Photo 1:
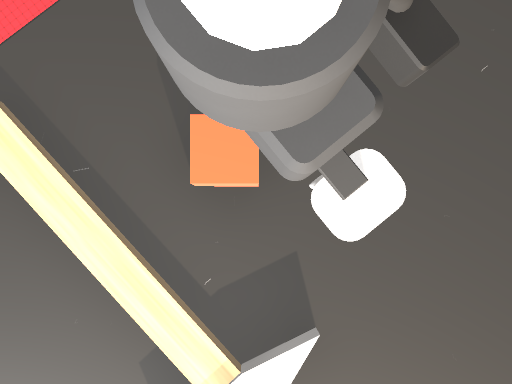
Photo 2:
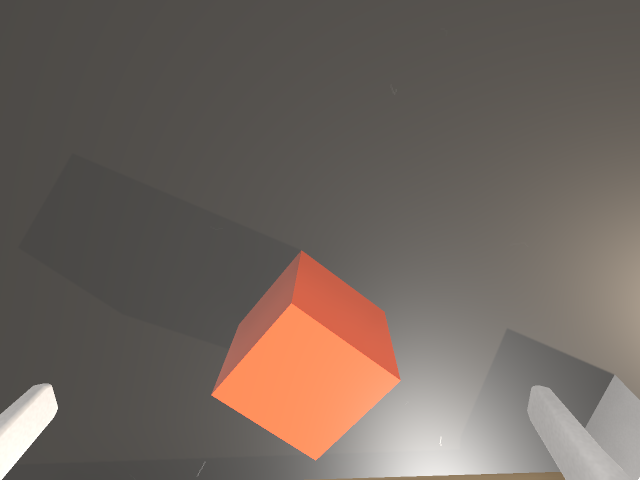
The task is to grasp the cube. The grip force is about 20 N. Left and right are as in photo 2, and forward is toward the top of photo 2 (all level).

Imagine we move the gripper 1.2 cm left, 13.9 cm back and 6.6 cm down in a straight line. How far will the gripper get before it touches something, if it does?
About 13.5 cm
